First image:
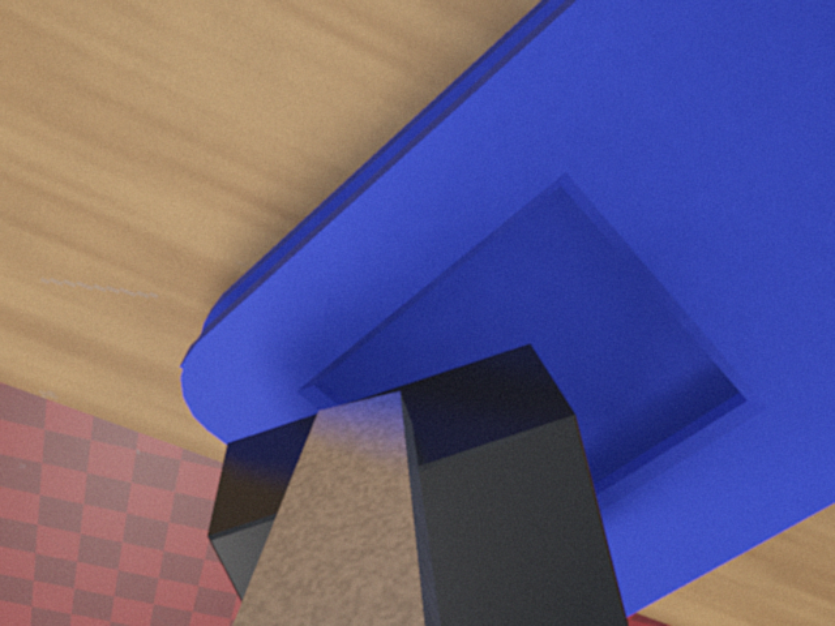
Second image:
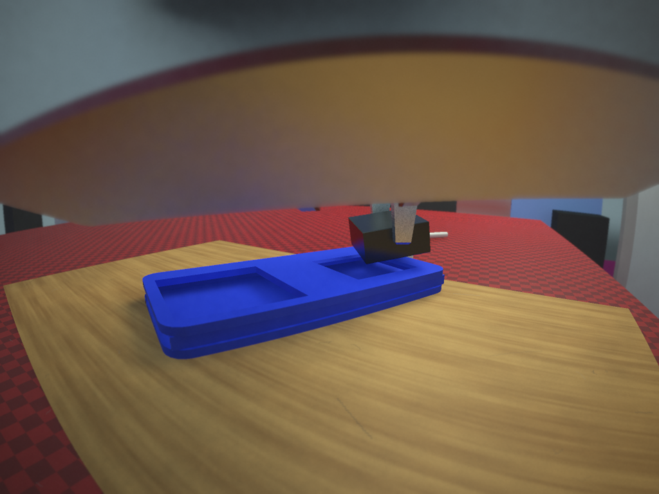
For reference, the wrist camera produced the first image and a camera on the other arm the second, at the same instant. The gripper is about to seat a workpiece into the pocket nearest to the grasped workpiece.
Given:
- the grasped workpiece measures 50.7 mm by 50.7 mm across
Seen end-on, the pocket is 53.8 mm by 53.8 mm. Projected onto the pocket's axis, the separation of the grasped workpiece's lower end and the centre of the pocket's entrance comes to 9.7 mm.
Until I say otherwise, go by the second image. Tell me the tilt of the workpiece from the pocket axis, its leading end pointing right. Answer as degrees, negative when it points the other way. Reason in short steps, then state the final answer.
Leading end at (388, 248)
20 mm back along its center line: (386, 224)
If it were straight, that would be at (389, 223)
The difference has a component of 3.2 px left
At about 1.27 px/mm, that's 3.2 / 1.27 = 2.5 mm
Its back end leans asin(2.5 / 20) = 7° that way, so its leading end points right
Final answer: 7

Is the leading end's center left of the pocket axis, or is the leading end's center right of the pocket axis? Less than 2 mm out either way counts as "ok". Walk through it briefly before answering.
Leading end at (388, 248), pocket at (363, 264)
Gap along the axis ≈ 9.7 mm
Pushed straight in, it lands at (388, 259)
Its miss has a component of 24.1 px right
Scale that way ≈ 1.28 px/mm
Offset = 24.1 / 1.28 = 18.8 mm
Final answer: right

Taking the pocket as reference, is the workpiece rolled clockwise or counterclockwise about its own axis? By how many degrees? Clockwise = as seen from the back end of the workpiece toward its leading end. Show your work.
Across its leading end, its midline runs from (358, 253) to (417, 242)
Matched to the pocket, that would run from (365, 257) to (409, 239)
So it's rolled about 26° clockwise
Final answer: clockwise, 26°

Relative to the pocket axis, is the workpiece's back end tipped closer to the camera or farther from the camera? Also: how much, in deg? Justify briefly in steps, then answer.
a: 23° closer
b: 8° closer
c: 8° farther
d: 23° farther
If it were straight, the workpiece would be seen about 78° from end-on
It's seen about 70° from end-on
Its back end leans 78 - 70 = 8° closer to the camera, so its leading end points farther from the camera
Final answer: b

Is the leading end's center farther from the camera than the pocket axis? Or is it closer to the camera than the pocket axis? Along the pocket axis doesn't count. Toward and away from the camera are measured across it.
farther

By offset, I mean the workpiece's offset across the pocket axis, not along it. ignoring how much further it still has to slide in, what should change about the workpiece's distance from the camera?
make it closer

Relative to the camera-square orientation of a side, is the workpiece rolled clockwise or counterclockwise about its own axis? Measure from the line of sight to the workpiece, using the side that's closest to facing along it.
counterclockwise
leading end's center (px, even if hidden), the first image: (424, 514)
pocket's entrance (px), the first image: (533, 399)
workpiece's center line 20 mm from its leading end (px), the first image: (441, 597)
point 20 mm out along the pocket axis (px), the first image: (550, 479)
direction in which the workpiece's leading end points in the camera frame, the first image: [-0.13, -0.36, 0.92]
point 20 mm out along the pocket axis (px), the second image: (364, 238)
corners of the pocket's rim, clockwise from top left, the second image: (314, 261), (367, 253), (413, 266), (358, 278)
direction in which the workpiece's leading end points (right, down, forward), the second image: [0.13, 0.94, 0.31]
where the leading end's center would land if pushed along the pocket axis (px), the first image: (424, 476)

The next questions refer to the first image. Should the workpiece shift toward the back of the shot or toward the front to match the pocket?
Toward the front

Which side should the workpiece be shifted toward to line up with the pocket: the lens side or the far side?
the lens side
